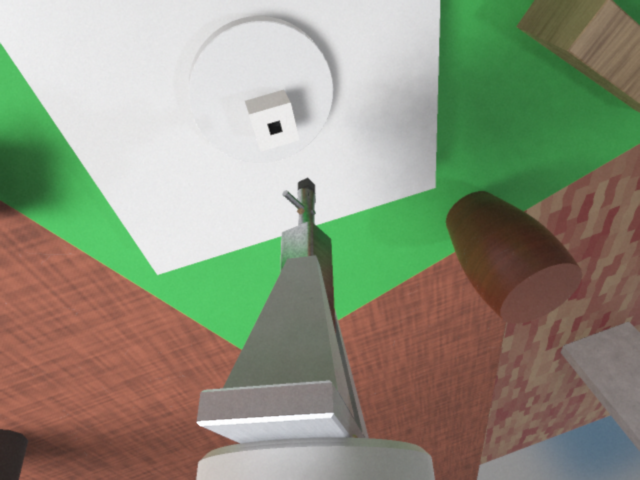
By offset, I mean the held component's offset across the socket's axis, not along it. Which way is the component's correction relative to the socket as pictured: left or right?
Left

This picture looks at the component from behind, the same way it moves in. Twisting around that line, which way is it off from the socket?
Counterclockwise.

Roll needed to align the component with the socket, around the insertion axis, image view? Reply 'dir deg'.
cw 24

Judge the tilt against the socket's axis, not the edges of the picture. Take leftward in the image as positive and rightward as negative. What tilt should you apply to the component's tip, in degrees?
17°

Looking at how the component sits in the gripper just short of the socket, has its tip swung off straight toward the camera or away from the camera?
Its tip has swung 10° toward the camera.

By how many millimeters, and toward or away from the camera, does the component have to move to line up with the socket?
9.9 mm toward the camera.

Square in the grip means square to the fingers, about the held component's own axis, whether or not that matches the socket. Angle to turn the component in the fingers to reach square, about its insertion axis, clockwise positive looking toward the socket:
+22°

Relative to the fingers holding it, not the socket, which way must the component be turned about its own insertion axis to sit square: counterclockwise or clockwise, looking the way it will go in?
Clockwise

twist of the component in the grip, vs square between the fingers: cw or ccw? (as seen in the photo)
ccw
